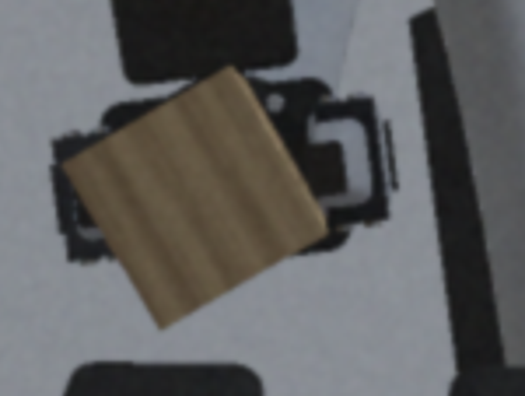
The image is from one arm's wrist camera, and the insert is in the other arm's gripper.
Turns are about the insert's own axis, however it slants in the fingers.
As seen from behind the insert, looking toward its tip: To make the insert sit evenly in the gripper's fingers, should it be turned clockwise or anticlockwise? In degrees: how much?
23° anticlockwise

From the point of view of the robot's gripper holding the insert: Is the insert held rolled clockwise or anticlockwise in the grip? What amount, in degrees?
23° clockwise

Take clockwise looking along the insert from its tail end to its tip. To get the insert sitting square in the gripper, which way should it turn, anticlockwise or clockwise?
anticlockwise

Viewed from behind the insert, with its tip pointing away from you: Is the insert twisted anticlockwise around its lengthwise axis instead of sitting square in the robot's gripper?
no
